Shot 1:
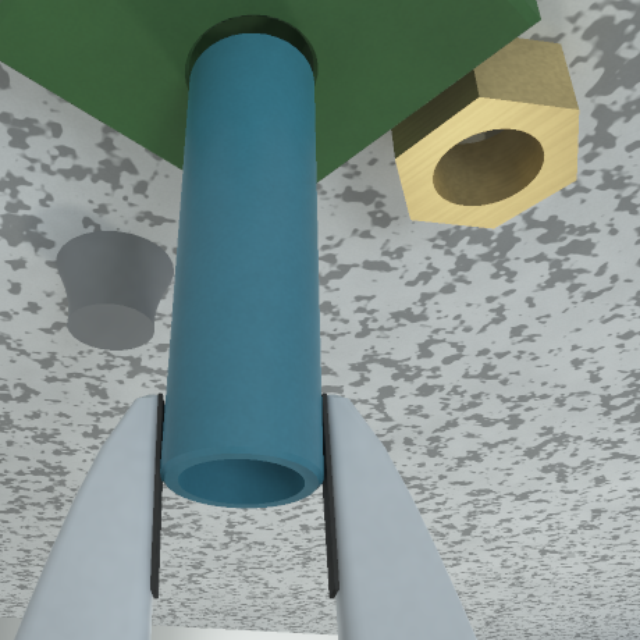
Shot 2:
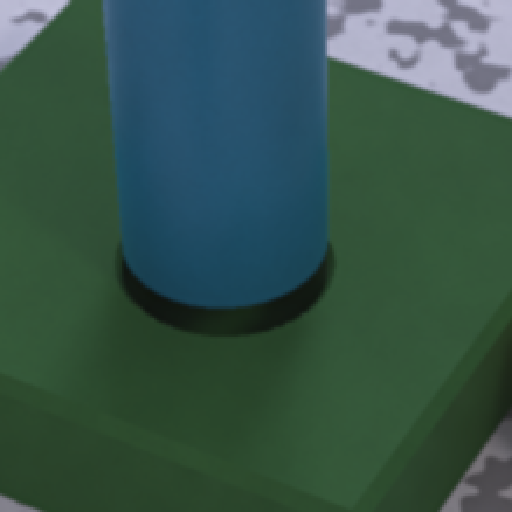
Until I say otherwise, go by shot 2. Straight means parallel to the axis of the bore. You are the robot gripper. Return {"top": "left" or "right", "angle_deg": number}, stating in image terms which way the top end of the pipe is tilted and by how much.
{"top": "left", "angle_deg": 2}
